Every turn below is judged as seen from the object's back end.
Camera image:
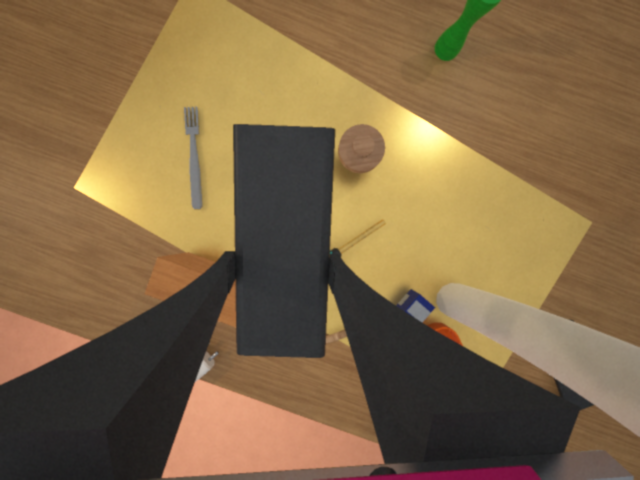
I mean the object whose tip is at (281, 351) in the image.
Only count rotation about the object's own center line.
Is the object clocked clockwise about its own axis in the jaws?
yes

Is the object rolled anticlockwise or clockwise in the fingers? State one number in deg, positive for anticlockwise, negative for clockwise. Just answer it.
-6
